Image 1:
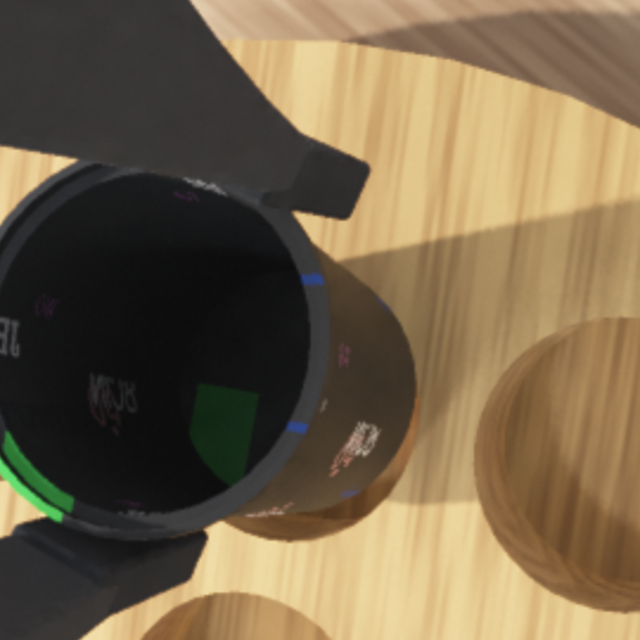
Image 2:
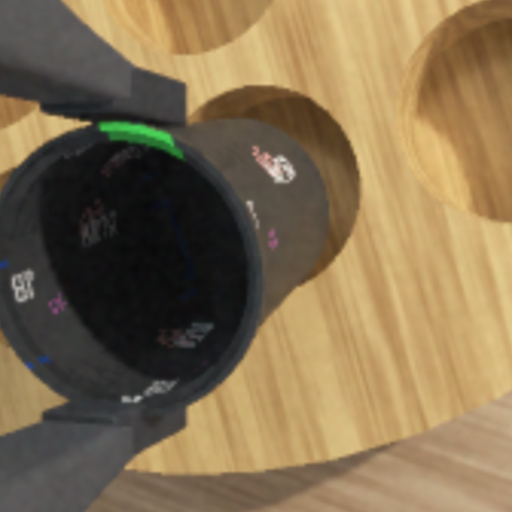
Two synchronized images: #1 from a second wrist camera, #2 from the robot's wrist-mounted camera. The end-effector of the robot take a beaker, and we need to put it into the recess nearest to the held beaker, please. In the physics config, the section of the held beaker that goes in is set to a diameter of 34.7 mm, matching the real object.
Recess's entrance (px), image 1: [285, 405]
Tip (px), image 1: [293, 387]
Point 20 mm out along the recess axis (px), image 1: [234, 415]
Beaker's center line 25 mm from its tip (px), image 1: [236, 369]
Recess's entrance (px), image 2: [256, 190]
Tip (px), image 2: [236, 212]
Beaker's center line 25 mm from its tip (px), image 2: [193, 235]
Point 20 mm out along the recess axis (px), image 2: [222, 187]
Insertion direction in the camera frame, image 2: [0.35, -0.03, 0.94]
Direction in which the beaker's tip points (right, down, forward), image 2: [0.32, -0.18, 0.93]
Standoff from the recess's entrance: 6 mm
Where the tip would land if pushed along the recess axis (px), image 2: [246, 212]
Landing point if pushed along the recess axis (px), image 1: [308, 384]

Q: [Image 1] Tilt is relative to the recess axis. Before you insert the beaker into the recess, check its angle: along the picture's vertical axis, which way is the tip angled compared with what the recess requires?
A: Down

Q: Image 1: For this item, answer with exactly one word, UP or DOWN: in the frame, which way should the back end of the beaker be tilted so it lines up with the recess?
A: DOWN

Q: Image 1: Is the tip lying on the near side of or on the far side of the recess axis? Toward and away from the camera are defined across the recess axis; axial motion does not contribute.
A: Near side

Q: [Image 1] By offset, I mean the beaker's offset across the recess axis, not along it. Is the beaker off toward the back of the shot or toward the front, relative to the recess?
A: Toward the front

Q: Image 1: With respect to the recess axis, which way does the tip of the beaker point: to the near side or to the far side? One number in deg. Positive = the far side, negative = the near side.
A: 4

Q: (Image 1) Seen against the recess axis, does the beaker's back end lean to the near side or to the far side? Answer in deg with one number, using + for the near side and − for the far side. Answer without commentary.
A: 4

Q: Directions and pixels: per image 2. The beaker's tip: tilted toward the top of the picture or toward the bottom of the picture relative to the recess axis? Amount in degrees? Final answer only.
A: Up, 8°

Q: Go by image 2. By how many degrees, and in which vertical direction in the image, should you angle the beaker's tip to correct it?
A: 8° down
